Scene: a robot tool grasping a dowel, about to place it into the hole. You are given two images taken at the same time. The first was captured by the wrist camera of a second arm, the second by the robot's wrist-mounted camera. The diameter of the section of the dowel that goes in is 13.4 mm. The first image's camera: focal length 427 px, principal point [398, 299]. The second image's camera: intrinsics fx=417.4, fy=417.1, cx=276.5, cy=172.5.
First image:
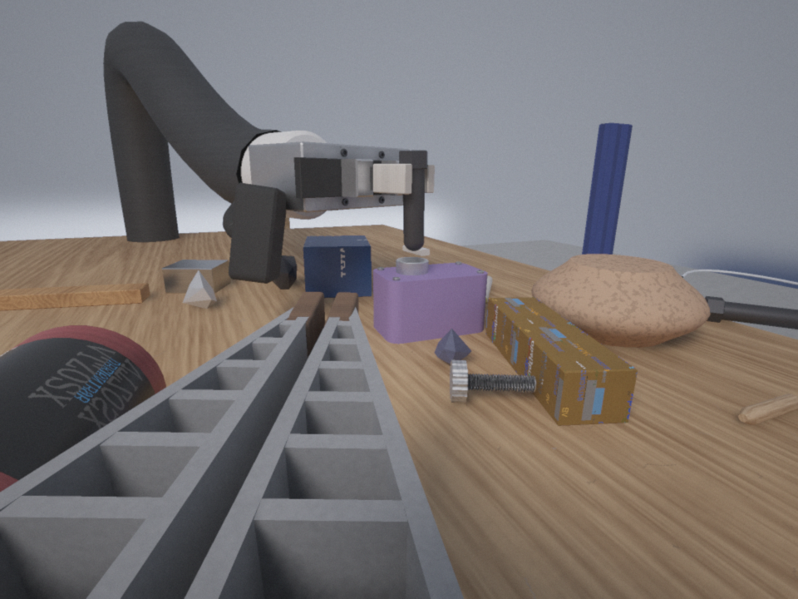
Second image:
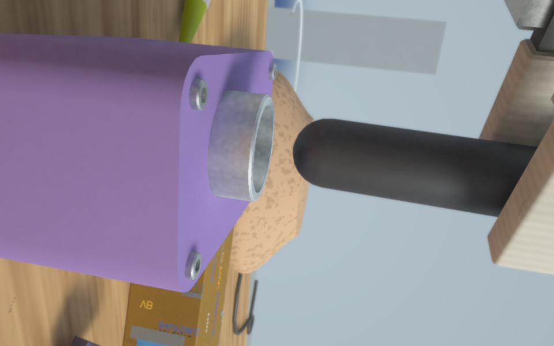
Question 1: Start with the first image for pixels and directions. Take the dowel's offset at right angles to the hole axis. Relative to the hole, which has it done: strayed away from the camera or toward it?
away

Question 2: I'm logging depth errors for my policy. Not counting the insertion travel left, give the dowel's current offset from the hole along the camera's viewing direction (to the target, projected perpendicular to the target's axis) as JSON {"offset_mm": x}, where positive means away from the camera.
{"offset_mm": 1.1}

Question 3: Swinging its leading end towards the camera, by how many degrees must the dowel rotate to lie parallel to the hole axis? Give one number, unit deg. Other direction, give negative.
1

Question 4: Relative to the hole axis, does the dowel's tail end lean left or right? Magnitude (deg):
left, 1°

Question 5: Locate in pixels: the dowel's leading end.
[414, 250]

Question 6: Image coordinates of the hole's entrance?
[412, 259]

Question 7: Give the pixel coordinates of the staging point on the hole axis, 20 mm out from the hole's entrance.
[412, 228]

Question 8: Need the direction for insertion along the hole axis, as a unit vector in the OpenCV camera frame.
[-0.01, 0.96, 0.28]

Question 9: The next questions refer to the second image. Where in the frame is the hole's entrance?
[263, 148]

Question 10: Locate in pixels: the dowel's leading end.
[294, 148]

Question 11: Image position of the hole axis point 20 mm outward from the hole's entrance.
[368, 162]

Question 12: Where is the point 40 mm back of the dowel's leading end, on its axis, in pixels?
[513, 181]

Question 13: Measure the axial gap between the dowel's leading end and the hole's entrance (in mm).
5.7 mm

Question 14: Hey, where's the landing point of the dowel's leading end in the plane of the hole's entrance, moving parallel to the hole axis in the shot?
[265, 144]

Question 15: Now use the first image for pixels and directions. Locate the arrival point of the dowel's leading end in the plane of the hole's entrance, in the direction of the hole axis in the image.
[413, 259]

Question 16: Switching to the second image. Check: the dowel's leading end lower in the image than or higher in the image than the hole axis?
higher

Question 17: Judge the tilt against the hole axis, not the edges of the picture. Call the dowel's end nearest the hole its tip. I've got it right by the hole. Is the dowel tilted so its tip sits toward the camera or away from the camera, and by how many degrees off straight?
Tip away from the camera, 2°

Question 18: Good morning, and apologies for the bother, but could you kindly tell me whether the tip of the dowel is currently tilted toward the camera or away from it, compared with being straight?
Away
